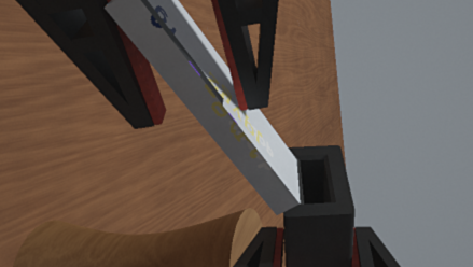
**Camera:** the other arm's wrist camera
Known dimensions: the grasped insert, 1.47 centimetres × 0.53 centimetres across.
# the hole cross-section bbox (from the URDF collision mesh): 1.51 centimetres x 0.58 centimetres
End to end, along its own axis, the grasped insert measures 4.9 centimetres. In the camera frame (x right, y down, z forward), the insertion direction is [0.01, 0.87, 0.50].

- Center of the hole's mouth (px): (314,177)
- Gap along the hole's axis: 0.0030 m
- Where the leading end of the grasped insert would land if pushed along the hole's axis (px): (287,197)

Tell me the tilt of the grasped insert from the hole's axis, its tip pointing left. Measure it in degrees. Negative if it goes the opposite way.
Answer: -30

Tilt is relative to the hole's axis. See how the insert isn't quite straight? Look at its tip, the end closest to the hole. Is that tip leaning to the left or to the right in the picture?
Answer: Right
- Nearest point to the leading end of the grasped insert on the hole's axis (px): (314,166)
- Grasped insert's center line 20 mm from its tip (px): (231,115)
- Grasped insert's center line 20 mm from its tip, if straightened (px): (284,102)
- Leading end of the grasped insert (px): (287,186)

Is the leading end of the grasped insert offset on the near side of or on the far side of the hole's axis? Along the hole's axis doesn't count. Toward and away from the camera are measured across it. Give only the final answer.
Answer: Near side

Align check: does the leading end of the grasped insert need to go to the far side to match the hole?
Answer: Yes

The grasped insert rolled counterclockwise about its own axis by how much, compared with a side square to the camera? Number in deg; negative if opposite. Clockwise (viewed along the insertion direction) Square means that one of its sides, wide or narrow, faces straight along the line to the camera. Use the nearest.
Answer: -21
